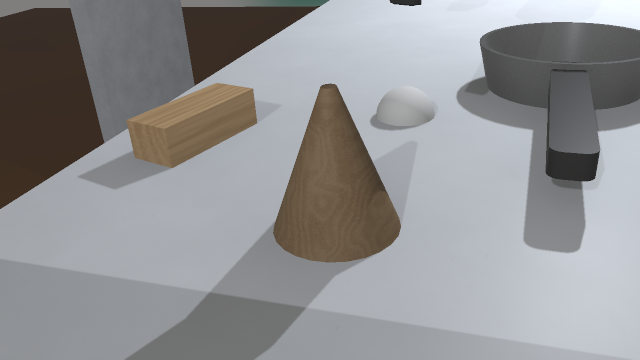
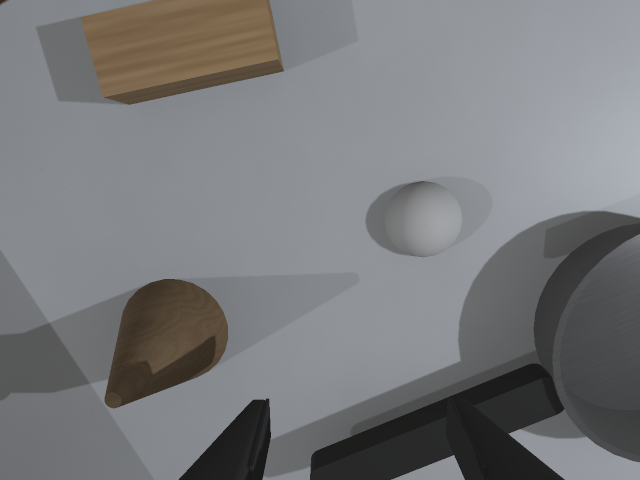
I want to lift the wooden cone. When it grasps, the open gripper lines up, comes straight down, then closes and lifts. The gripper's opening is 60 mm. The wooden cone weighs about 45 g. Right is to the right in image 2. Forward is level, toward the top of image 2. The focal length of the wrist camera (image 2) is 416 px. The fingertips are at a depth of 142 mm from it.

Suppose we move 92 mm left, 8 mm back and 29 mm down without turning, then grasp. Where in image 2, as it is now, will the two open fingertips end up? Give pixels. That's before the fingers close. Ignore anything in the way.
(58, 390) and (201, 389)

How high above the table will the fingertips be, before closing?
62 mm

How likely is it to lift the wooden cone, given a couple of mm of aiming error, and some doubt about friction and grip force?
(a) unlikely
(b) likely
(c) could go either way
b

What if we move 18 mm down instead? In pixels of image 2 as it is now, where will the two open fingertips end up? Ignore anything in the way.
(276, 388) and (432, 387)

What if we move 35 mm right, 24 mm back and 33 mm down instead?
(363, 421) and (504, 420)
